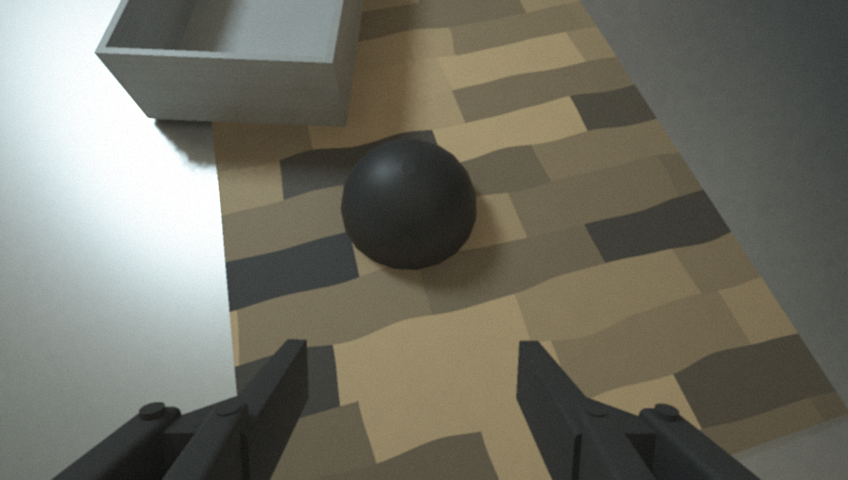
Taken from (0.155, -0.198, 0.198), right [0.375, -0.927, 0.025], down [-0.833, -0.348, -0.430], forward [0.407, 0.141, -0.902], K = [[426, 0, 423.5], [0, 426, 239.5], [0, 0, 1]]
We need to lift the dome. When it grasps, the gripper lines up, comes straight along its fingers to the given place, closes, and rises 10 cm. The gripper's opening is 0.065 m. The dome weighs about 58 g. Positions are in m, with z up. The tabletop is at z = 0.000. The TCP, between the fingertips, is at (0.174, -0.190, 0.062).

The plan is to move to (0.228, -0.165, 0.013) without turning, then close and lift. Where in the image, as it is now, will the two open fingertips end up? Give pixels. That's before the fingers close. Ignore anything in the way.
(338, 255) and (476, 256)

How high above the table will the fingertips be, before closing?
0.013 m

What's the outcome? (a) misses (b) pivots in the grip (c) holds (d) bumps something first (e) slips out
e

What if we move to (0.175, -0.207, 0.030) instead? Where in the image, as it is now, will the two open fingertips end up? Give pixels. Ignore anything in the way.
(368, 398) and (542, 398)

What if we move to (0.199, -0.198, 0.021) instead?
(375, 334) and (529, 335)

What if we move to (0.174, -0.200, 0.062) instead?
(338, 382) and (549, 383)

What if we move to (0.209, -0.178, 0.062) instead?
(326, 257) and (513, 259)
